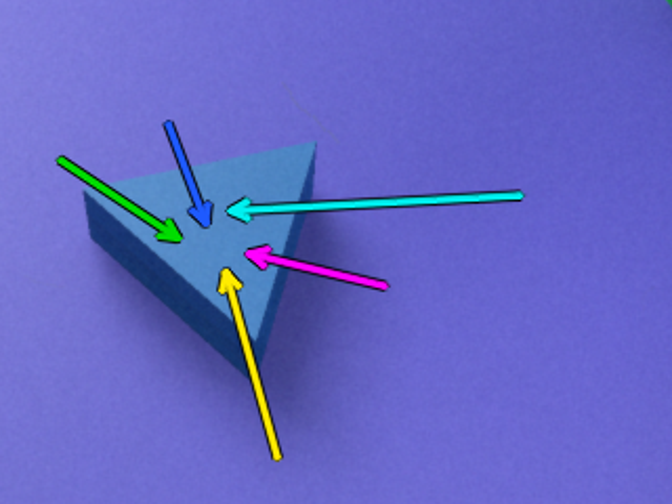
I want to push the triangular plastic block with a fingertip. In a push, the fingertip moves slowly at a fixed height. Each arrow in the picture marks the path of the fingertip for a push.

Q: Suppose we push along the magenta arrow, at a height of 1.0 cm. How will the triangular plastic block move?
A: It slides along with almost no turn.

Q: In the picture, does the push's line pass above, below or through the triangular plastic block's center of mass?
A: Through it

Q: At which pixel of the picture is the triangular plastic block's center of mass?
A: [218, 245]

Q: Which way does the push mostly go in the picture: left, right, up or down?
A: left

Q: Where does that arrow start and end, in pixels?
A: From [384, 286] to [249, 253]
